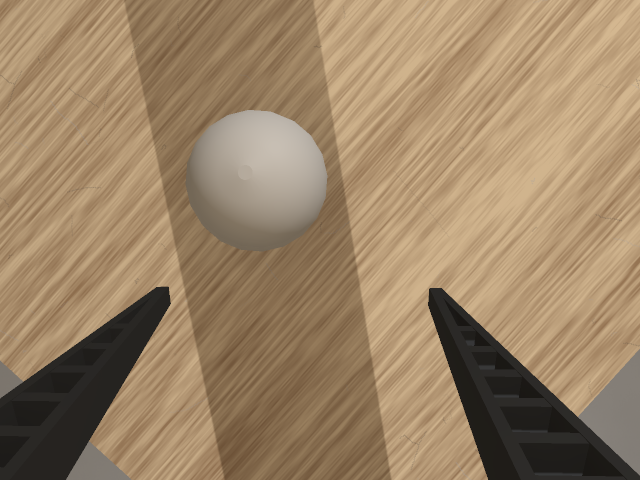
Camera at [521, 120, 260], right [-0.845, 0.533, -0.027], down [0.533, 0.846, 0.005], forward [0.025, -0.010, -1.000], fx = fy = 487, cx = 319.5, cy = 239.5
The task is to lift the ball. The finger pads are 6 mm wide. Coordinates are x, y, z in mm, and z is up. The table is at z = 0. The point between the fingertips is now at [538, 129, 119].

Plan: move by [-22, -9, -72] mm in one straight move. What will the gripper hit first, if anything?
The ball

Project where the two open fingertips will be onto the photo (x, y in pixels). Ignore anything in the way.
[254, 231] and [427, 231]

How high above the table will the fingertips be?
47 mm

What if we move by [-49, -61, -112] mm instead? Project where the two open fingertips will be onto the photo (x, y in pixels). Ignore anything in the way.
[258, 121] and [403, 120]

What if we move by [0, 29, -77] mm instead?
[261, 329] and [429, 330]

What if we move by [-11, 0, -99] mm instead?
[255, 259] and [408, 260]

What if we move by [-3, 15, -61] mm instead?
[244, 305] and [425, 306]
